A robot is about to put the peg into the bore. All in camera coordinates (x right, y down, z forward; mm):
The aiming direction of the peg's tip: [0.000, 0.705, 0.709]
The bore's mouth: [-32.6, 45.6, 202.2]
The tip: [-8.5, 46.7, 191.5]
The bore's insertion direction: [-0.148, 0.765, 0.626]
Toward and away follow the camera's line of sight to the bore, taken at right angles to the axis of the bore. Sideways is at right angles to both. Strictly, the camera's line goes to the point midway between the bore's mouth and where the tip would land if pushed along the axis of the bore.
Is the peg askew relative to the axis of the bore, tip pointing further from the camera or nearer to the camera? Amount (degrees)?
6° further

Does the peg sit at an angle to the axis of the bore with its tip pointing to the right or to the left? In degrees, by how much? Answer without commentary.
8° right

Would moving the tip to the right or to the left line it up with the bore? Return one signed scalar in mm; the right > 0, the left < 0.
-23.2

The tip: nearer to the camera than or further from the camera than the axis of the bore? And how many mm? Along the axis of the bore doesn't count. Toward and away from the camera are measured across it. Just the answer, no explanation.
8.4 mm nearer
